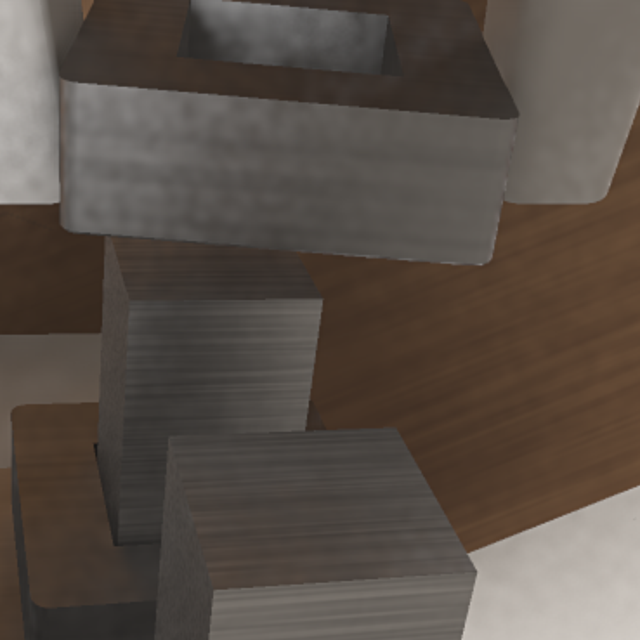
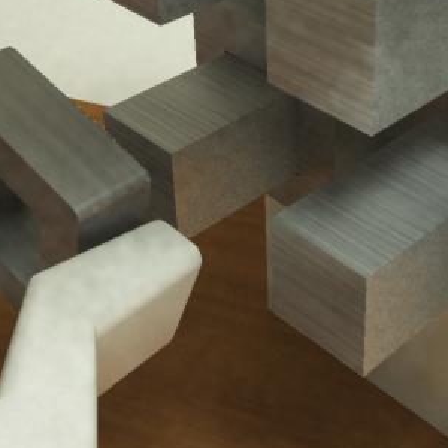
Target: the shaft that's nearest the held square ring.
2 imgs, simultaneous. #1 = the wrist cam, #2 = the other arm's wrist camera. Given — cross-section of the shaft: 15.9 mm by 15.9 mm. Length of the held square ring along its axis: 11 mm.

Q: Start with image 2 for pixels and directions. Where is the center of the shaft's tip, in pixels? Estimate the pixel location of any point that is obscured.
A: (140,177)
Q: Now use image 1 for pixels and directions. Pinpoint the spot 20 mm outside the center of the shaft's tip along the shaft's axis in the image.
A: (229,21)
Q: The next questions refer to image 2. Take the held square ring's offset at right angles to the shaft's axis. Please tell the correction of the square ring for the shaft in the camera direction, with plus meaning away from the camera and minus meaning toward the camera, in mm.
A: -4 mm
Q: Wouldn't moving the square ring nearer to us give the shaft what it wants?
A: Yes
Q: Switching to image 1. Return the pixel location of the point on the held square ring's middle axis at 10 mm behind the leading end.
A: (288,50)
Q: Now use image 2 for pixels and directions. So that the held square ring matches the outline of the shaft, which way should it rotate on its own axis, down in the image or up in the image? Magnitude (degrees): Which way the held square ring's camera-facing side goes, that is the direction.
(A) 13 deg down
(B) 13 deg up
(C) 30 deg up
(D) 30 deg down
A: B
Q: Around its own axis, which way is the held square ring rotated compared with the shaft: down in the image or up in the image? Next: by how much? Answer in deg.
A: down, 13 deg
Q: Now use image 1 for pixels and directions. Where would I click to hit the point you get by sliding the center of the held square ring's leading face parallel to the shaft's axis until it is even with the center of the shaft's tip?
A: (268,256)
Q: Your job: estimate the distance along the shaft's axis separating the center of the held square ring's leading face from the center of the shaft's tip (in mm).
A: 8 mm
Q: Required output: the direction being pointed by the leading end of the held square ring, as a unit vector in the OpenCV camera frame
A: [-0.09, 0.84, 0.53]
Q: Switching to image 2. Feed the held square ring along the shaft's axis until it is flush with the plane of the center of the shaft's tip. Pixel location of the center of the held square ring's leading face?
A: (118,163)
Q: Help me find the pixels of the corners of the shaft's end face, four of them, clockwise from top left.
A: (102,110), (171,154), (178,245), (112,197)
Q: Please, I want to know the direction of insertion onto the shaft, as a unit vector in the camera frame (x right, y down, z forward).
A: [0.69, -0.35, 0.64]
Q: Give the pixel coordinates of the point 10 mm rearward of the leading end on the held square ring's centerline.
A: (11,219)
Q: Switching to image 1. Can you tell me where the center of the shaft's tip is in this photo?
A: (210,257)
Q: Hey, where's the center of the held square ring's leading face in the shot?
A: (278,169)
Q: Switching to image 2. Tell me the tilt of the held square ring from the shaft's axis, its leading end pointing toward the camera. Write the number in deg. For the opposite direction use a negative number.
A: -1
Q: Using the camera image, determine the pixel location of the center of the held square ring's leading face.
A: (73,187)
